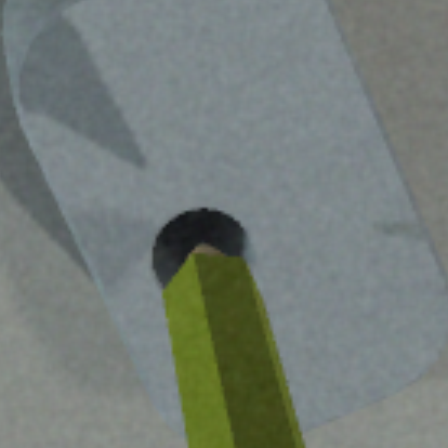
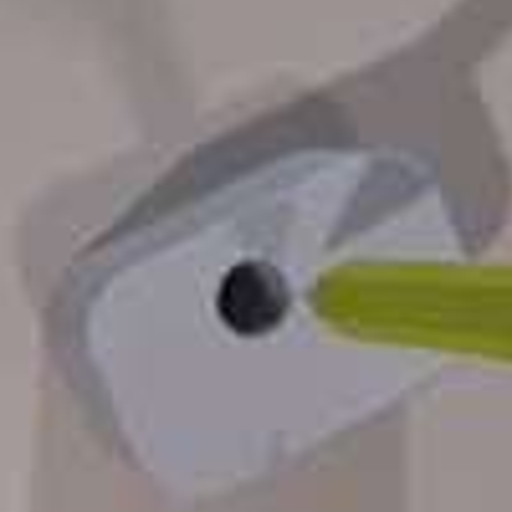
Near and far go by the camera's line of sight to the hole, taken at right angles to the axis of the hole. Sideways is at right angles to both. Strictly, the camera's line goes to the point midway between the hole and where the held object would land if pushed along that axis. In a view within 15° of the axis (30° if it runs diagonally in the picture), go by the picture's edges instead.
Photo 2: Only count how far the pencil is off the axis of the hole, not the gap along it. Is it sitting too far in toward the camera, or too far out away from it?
Too far out away from it

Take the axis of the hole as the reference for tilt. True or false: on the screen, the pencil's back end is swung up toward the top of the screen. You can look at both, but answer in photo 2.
True

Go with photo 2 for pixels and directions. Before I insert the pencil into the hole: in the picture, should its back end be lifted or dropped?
Dropped

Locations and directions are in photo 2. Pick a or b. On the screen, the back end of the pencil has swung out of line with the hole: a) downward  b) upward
b

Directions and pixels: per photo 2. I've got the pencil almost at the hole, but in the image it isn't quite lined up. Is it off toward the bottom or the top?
top
